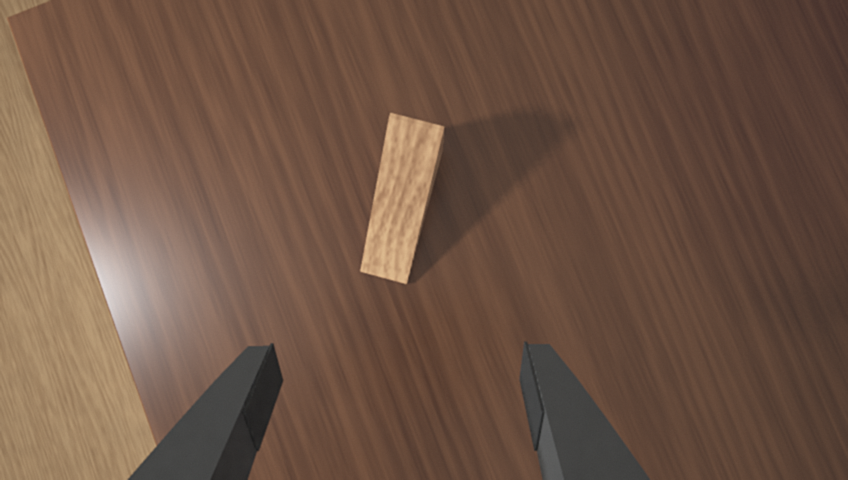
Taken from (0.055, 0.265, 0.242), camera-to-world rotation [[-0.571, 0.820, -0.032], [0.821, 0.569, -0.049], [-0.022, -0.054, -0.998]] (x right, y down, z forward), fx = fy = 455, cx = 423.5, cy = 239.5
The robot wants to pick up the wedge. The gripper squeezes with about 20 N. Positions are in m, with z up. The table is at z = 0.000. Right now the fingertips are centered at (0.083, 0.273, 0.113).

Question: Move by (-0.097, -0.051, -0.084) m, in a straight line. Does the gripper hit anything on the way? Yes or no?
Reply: No

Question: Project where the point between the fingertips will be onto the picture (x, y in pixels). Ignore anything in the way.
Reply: (443, 93)

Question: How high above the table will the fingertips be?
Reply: 0.029 m

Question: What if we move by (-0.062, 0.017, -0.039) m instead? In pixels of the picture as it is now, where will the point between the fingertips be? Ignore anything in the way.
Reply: (541, 225)

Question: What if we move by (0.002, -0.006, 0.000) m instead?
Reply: (378, 352)

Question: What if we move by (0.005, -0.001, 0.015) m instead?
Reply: (380, 387)

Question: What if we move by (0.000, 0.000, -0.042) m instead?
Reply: (408, 337)
